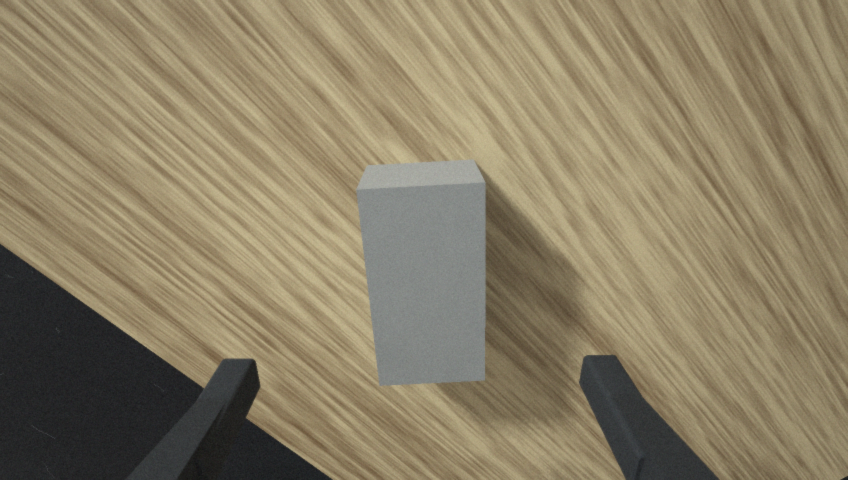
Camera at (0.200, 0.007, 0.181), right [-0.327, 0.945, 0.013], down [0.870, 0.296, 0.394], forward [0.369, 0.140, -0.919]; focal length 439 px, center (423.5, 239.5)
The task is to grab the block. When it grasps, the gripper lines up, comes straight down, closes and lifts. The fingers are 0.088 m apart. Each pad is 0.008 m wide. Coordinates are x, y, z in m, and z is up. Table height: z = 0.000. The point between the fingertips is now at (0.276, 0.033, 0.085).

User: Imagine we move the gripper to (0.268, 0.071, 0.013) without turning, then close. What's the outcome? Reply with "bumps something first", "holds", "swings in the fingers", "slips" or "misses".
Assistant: bumps something first

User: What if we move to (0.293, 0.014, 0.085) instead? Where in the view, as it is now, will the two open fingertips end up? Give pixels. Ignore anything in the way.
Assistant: (179, 402) and (491, 398)

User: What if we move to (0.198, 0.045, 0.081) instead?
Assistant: (385, 108) and (780, 106)
